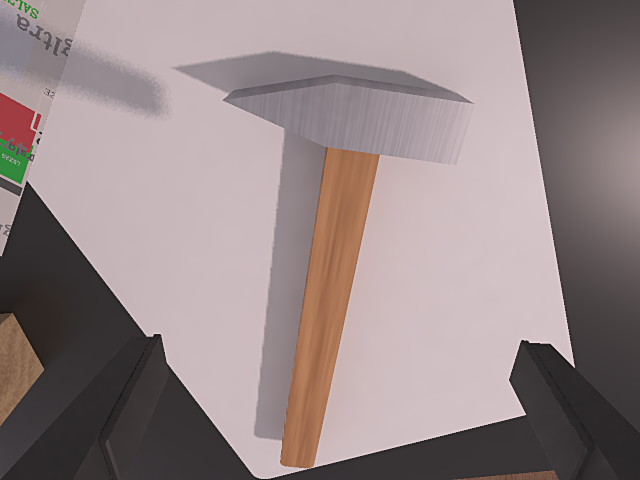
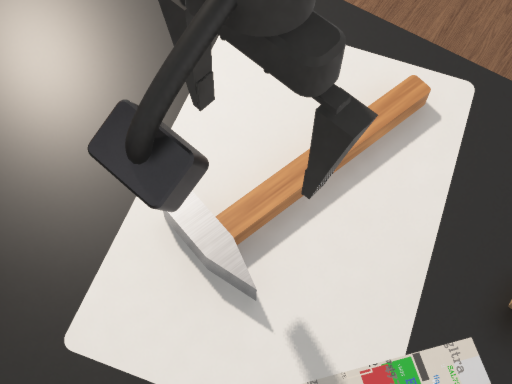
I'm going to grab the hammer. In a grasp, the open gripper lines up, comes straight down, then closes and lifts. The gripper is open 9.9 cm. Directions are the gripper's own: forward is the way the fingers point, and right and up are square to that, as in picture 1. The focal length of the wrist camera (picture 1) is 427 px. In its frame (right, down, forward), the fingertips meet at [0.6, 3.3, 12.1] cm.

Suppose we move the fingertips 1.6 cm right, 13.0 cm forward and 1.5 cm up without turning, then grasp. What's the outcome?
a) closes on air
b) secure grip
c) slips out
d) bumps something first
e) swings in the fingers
b

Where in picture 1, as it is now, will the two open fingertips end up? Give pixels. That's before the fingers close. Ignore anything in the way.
[270, 162] and [455, 165]

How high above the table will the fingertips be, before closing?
0.4 cm
